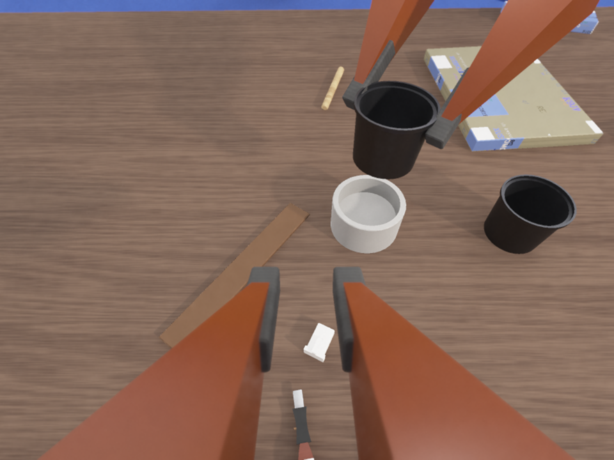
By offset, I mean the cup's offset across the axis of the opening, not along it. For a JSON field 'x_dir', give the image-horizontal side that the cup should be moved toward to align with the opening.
left
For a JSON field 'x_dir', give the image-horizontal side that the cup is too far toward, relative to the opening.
right
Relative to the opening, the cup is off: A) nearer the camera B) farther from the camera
B
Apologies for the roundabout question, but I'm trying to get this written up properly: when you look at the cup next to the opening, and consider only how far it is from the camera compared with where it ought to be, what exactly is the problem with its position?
It's too far from the camera
